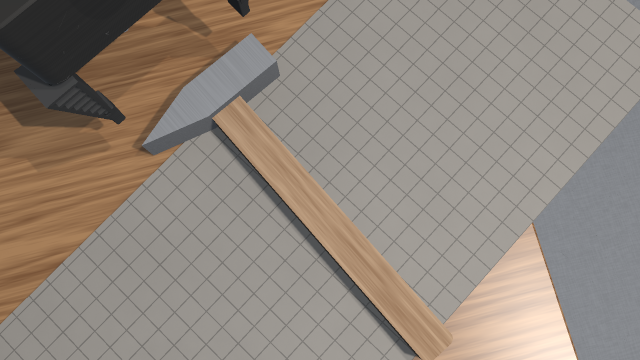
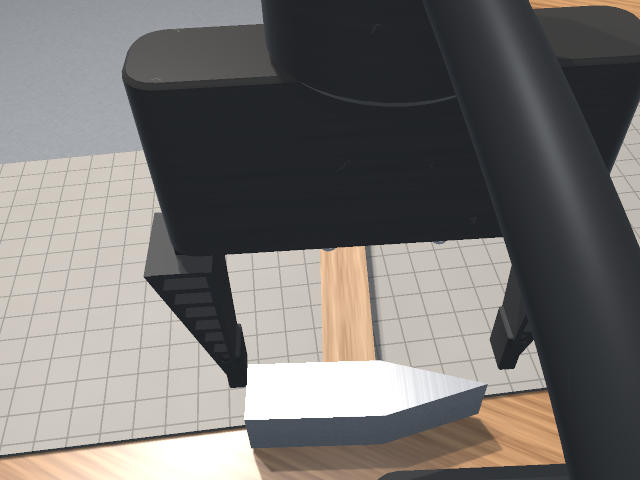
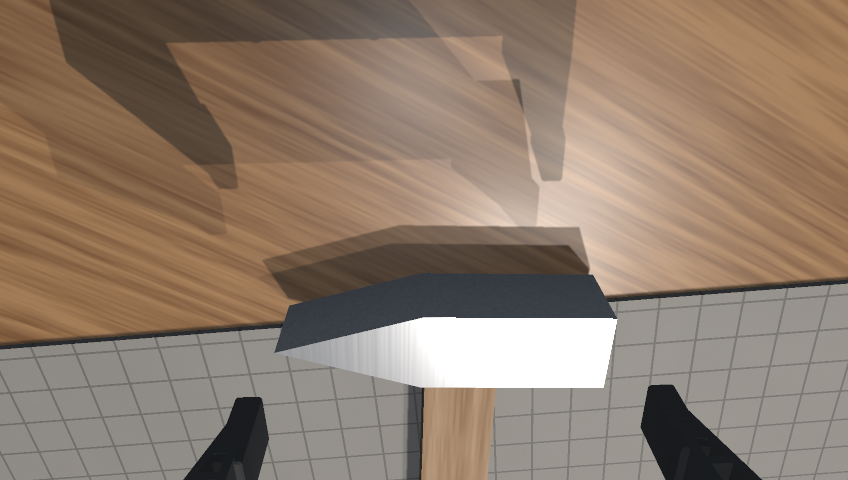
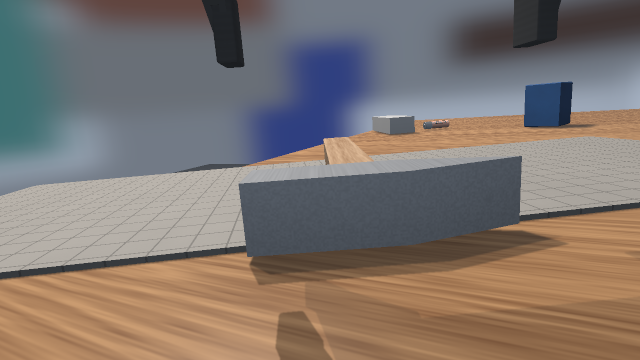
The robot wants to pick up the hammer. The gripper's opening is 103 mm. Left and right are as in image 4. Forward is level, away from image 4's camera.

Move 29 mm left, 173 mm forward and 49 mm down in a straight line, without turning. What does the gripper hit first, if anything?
Nothing
